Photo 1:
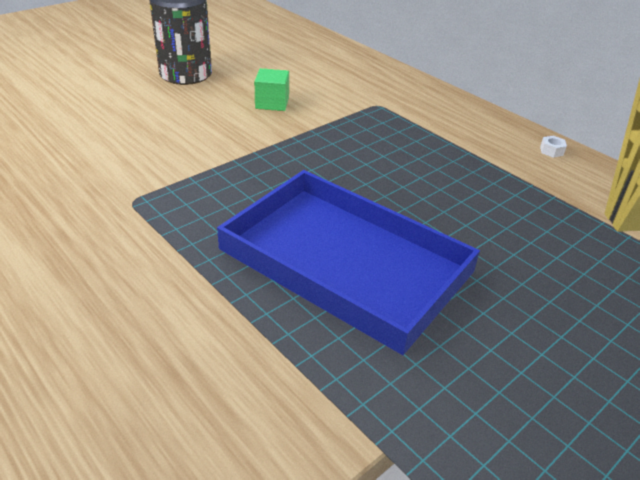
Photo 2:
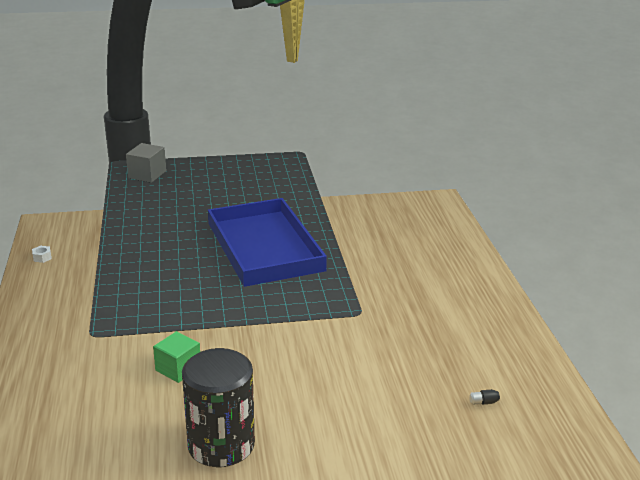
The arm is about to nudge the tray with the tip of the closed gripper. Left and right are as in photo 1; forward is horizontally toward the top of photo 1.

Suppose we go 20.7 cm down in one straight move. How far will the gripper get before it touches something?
All the way
